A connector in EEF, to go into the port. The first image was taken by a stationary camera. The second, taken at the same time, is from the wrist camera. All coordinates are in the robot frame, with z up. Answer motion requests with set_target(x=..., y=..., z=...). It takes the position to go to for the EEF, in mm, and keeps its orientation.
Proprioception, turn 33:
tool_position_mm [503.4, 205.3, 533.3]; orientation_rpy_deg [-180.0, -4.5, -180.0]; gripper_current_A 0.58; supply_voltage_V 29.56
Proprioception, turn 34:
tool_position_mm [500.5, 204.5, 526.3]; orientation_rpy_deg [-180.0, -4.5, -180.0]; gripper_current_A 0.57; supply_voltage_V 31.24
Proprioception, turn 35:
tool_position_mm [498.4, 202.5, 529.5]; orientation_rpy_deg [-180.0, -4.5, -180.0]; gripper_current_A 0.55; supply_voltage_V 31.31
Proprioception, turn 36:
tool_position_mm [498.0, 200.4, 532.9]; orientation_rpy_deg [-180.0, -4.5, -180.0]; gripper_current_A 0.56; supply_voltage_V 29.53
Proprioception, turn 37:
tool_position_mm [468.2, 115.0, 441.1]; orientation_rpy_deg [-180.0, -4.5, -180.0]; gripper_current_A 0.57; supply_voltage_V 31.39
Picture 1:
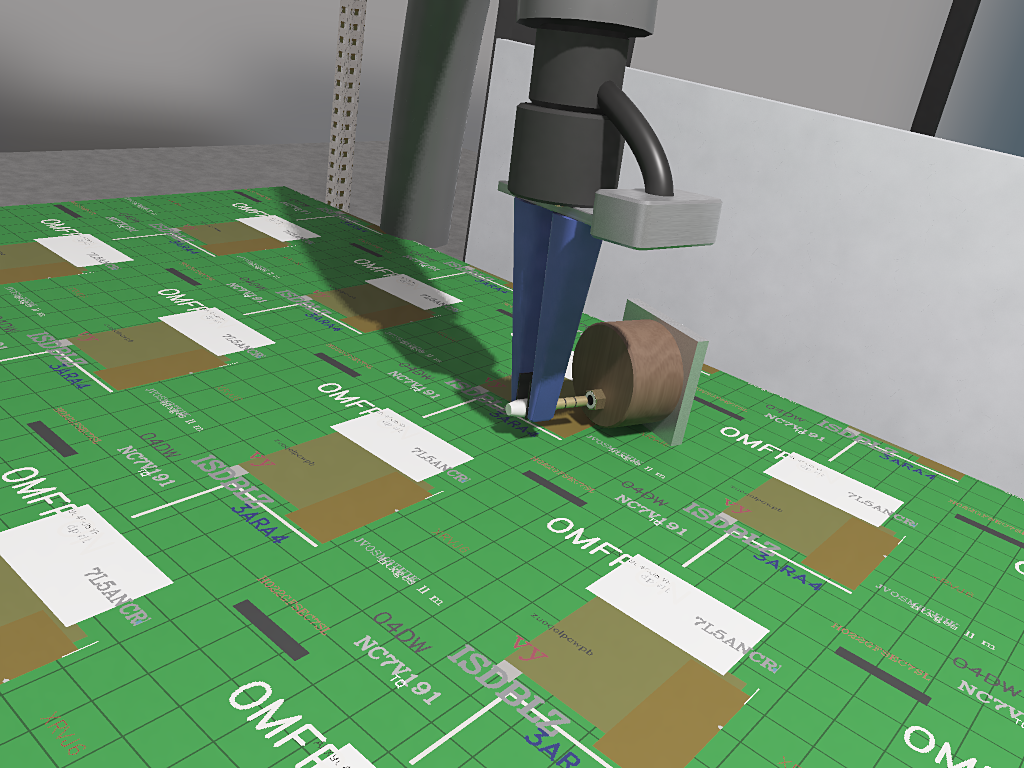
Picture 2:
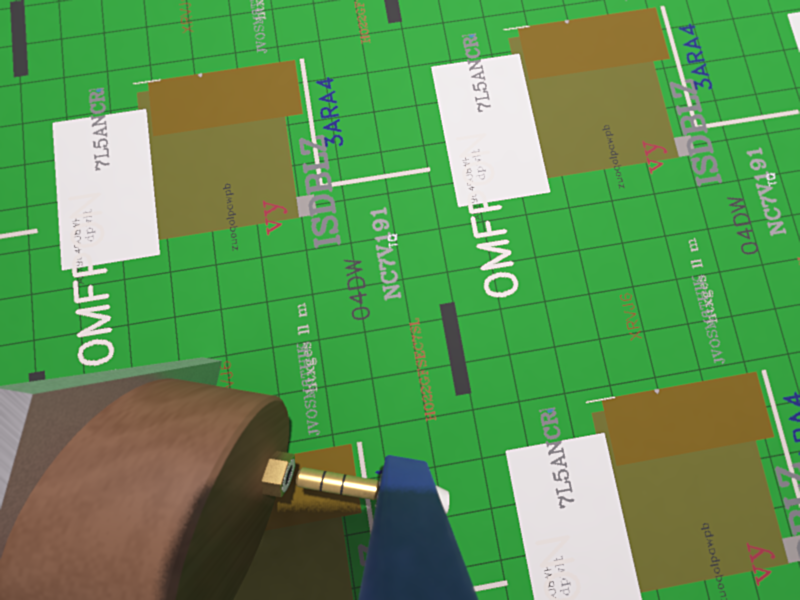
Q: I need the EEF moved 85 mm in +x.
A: set_target(x=553.2, y=115.0, z=441.1)

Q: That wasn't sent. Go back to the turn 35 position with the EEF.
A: set_target(x=498.4, y=202.5, z=529.5)
